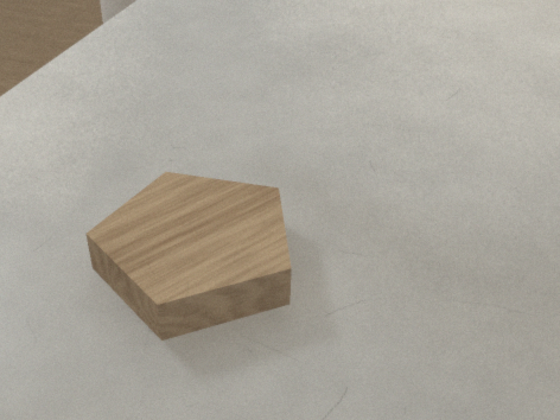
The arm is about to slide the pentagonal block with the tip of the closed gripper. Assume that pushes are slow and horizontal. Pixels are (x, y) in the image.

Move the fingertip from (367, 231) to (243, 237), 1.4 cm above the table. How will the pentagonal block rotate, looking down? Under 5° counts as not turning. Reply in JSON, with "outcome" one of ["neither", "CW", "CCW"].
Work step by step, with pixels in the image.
In the image, it goes mostly left.
The center of mass is at (197, 246). Projected to the push's height, it's at (196, 237).
The push's line passes through the center of mass.
Pushing left, through the center of mass, slides it with almost no turn.
Answer: {"outcome": "neither"}
